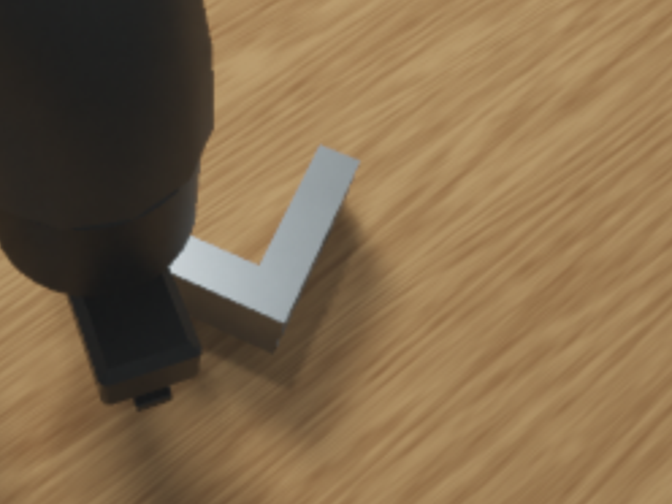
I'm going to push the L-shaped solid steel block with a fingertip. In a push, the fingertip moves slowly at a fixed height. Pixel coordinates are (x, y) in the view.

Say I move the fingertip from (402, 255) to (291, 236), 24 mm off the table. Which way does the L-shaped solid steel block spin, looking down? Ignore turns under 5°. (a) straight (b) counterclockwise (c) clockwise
b
